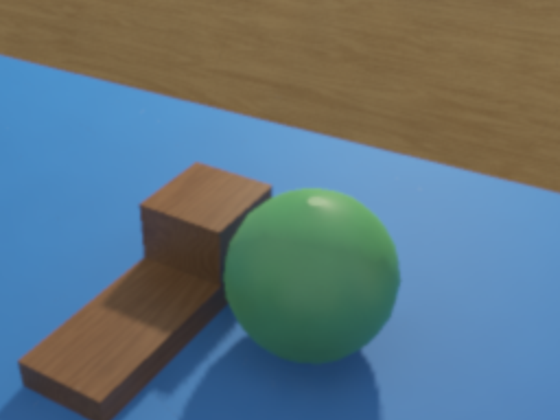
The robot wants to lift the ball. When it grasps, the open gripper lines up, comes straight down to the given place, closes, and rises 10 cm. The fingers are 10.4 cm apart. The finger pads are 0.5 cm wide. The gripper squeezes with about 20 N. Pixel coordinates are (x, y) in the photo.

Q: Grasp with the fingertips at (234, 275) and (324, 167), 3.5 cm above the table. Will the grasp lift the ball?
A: No
